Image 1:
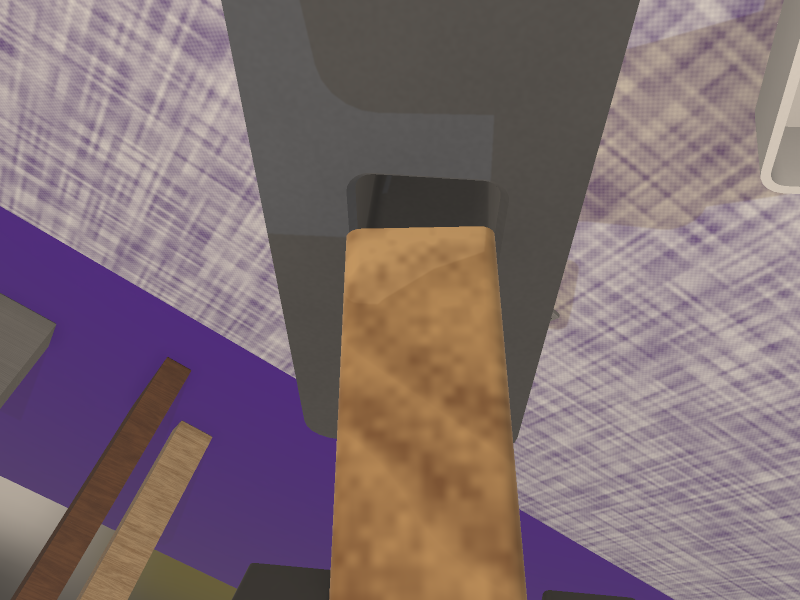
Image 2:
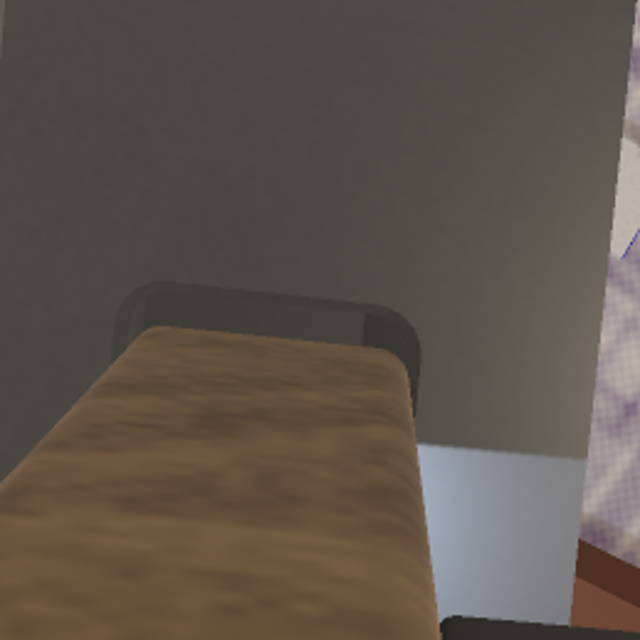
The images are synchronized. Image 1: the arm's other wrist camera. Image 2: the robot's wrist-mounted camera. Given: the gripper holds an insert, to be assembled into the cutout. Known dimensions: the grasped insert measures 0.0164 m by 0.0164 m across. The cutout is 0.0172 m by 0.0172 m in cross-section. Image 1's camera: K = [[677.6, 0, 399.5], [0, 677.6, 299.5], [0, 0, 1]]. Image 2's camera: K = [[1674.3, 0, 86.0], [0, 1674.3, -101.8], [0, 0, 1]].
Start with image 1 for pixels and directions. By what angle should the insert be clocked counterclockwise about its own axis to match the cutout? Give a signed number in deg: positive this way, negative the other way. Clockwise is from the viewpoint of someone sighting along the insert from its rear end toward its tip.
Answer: -1.7
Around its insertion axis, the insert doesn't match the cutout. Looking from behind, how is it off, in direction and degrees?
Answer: Counter-clockwise by 1.7°
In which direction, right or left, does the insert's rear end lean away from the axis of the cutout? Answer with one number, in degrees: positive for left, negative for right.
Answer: -5.3
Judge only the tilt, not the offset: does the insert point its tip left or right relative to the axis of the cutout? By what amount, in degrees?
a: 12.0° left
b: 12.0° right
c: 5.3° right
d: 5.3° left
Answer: d
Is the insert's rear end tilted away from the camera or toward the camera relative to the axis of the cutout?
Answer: Away
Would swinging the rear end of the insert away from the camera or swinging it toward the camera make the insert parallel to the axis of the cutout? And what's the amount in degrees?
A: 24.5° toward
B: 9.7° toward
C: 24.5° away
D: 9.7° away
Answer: B
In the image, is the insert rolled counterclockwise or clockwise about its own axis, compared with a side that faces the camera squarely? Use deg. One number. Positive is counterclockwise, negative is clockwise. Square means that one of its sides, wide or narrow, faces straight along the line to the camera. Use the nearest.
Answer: -0.4
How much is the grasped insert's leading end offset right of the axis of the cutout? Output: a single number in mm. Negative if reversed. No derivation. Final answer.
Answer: -0.2
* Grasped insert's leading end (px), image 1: [420, 269]
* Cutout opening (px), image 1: [425, 236]
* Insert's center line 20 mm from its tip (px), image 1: [423, 430]
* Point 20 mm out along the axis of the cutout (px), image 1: [413, 369]
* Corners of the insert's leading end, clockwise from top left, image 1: [344, 229], [496, 226], [484, 302], [357, 304]
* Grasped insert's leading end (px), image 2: [261, 478]
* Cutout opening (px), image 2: [257, 441]
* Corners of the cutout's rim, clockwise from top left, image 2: [131, 292], [409, 323], [382, 591], [108, 557]
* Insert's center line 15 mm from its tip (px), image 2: [241, 547]
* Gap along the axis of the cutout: 5.5 mm
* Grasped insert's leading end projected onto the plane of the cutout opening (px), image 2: [260, 442]
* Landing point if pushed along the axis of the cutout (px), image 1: [423, 236]
